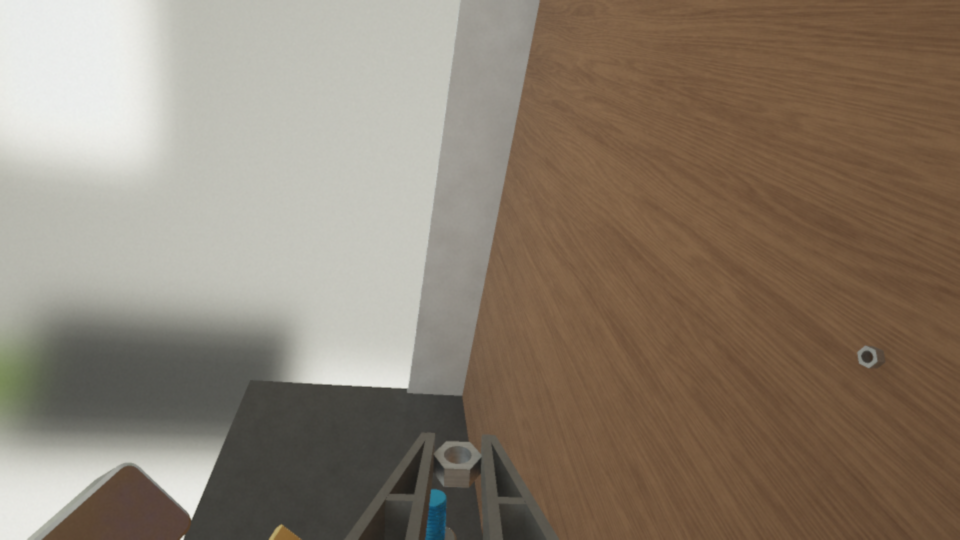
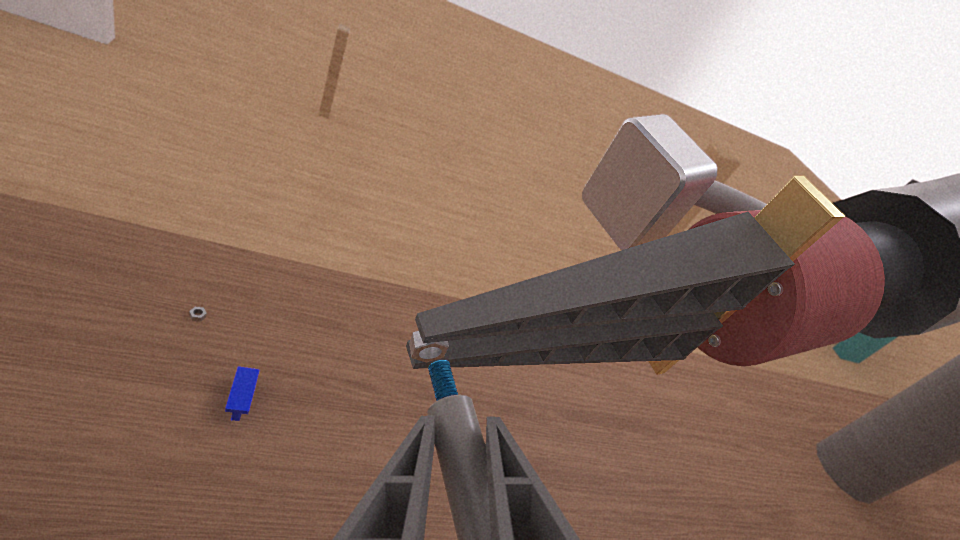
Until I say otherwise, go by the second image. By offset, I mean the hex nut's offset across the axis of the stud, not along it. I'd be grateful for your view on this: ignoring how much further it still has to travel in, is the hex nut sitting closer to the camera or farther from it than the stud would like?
farther

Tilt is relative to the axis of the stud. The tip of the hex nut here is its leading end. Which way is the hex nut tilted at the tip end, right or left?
Left

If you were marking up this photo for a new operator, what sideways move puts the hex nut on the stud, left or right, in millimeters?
Right, 1.3 mm

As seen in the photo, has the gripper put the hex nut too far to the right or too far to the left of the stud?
It has put it too far to the left.

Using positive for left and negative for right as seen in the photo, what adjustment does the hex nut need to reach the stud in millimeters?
-1.3 mm
